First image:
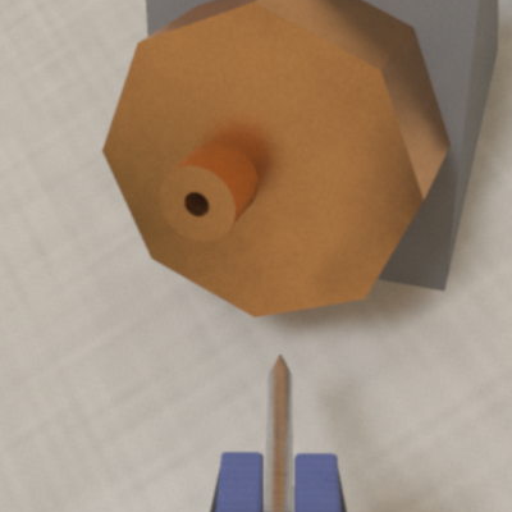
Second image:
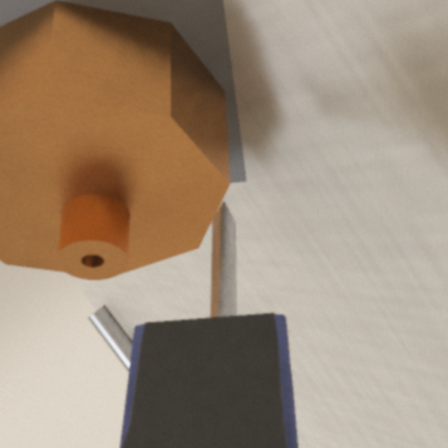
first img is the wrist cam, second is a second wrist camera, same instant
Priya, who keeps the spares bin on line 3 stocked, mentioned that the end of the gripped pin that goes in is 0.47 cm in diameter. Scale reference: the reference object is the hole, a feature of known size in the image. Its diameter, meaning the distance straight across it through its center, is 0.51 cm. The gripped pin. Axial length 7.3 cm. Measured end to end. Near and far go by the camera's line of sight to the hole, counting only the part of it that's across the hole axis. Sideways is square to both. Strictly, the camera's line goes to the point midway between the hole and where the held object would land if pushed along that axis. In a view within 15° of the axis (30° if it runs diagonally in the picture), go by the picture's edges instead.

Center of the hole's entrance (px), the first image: (196, 204)
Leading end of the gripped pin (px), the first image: (280, 355)
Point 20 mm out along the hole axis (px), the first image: (149, 253)
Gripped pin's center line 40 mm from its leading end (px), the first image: (278, 500)
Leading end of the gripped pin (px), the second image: (223, 203)
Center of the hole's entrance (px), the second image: (92, 261)
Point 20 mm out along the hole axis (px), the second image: (87, 344)
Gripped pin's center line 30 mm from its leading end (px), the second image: (223, 303)
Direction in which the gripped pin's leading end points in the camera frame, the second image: [0.03, -0.49, 0.87]
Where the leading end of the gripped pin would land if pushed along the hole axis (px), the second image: (223, 202)
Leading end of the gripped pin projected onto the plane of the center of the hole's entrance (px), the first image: (280, 355)
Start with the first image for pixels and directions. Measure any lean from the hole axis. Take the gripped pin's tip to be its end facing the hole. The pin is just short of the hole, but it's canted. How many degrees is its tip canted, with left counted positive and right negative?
+16°
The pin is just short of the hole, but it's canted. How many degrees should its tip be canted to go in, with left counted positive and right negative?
-16°
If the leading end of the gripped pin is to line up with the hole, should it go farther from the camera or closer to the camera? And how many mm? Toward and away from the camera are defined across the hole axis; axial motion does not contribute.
Closer, 17.0 mm
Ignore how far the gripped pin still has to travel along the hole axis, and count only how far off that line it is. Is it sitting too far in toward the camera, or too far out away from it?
Too far out away from it
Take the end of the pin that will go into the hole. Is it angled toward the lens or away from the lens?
Away from the lens
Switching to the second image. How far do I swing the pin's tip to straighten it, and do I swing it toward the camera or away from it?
18°, toward the camera
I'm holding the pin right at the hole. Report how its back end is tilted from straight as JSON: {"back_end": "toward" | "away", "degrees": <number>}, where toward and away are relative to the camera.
{"back_end": "toward", "degrees": 18}
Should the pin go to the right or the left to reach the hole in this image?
The left
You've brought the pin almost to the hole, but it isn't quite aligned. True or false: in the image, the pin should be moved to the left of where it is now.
True
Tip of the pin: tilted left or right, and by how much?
Right by 3°
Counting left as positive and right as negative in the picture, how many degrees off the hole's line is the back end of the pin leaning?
3°
